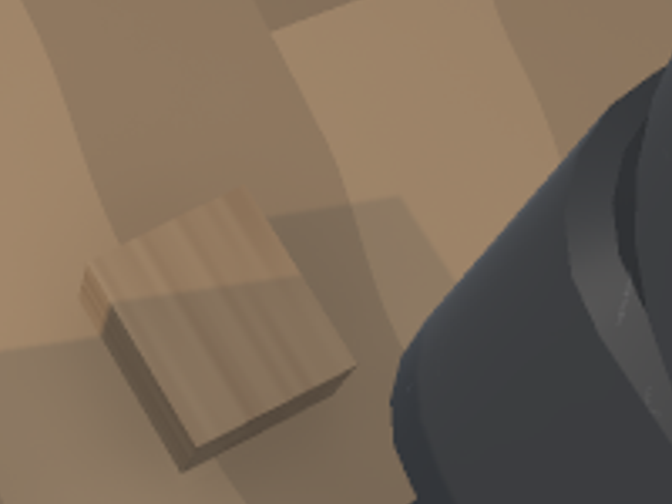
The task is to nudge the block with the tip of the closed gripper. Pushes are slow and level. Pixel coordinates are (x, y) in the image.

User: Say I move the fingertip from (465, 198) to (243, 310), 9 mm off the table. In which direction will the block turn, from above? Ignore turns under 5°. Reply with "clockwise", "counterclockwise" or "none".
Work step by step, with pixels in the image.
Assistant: In the image, it goes mostly left.
The center of mass is at (212, 330). Projected to the push's height, it's at (215, 325).
The push's line passes through the center of mass.
Pushing left, through the center of mass, slides it with almost no turn.
Answer: none
